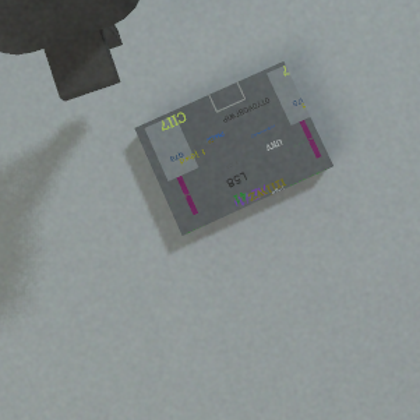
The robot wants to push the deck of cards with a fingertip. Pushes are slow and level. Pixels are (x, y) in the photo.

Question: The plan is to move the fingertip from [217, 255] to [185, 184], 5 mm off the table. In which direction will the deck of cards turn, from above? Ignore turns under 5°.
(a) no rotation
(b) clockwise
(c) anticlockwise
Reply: b

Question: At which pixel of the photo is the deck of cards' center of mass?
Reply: [233, 148]

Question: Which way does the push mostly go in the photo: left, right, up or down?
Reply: up
